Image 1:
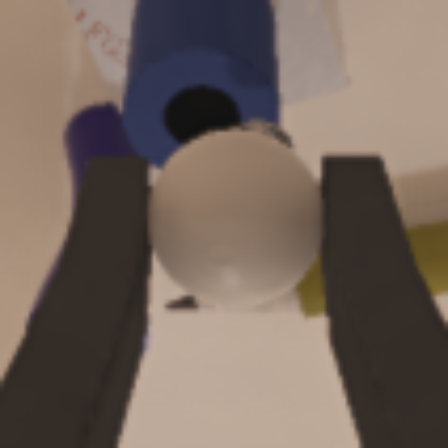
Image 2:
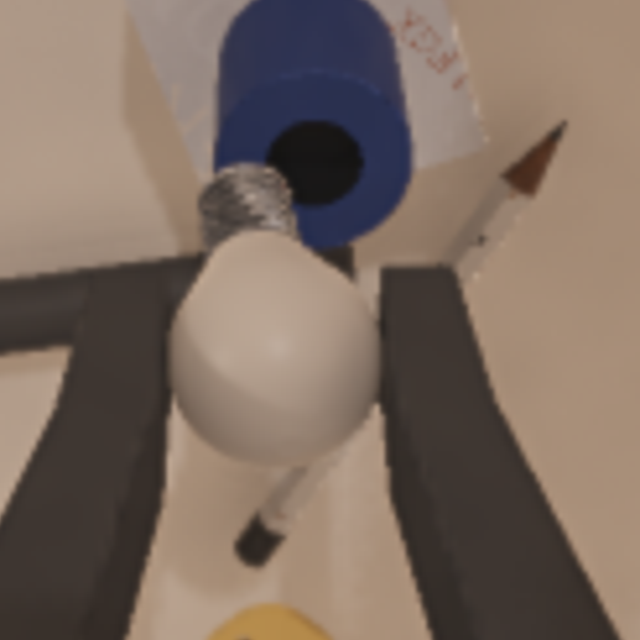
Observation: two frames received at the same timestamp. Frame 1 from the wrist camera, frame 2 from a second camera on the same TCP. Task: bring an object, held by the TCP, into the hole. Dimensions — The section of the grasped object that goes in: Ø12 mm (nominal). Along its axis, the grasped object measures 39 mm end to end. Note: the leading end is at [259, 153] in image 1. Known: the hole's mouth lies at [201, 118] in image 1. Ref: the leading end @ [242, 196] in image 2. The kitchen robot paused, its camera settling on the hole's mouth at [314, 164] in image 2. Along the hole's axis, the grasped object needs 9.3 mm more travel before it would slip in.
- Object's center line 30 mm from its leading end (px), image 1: [232, 227]
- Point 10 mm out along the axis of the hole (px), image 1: [200, 153]
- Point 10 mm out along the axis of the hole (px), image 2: [316, 202]
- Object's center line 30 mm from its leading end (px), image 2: [279, 381]
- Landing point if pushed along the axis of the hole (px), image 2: [243, 160]
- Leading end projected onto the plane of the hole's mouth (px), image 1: [258, 120]
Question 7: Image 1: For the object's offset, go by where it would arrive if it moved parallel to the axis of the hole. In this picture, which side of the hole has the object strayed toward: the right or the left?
It has strayed toward the right.
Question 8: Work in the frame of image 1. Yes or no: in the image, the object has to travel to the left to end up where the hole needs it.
Yes
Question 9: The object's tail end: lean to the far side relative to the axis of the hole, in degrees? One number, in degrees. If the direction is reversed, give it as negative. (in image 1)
-16
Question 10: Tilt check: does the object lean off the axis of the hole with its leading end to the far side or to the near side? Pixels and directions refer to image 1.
Far side
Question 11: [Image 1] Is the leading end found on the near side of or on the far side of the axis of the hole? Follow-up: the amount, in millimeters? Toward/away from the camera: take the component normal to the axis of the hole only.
Far side, 0.6 mm
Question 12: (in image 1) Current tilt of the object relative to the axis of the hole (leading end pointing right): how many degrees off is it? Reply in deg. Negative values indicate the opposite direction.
+8
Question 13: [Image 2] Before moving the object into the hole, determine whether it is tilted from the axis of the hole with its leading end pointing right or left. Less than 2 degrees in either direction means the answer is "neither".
Left
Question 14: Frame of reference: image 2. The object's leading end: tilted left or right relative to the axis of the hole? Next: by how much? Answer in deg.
Left, 8 degrees
